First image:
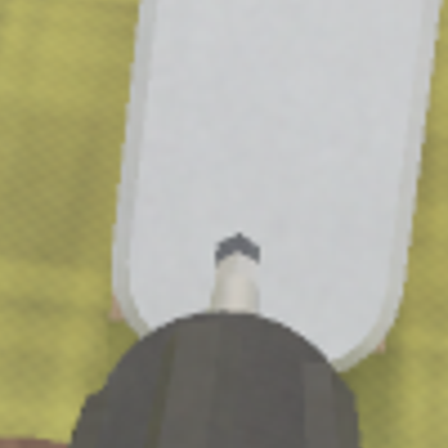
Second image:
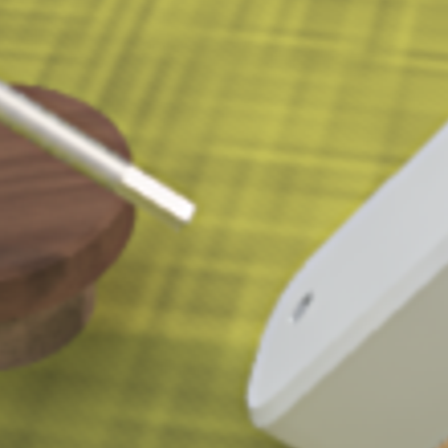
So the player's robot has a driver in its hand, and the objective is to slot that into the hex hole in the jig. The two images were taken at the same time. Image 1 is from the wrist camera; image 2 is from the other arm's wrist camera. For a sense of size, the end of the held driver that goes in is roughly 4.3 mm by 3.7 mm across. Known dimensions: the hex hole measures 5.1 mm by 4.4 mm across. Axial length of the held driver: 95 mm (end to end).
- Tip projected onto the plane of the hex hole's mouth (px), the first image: [241, 232]
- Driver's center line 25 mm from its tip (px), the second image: [20, 114]
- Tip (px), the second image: [186, 218]
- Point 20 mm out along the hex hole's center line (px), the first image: [233, 302]
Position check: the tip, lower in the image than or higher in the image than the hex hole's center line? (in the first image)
Higher
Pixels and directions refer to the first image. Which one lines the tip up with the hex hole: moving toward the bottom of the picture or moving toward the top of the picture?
Down
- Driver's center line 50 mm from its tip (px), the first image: [224, 427]
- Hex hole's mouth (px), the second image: [302, 307]
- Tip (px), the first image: [237, 274]
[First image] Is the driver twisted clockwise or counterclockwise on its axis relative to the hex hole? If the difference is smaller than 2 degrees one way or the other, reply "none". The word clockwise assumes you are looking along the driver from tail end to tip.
Counterclockwise
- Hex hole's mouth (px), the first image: [237, 257]
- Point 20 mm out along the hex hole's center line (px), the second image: [174, 228]
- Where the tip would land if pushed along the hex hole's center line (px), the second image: [313, 297]
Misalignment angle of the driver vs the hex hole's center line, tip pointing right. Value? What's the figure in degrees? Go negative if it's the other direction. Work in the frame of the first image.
0
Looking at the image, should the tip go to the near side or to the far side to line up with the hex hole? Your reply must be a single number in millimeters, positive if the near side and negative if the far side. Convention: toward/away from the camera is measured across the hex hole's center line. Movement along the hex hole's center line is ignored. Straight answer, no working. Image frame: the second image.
-2
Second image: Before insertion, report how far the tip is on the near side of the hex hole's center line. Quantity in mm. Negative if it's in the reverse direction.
2
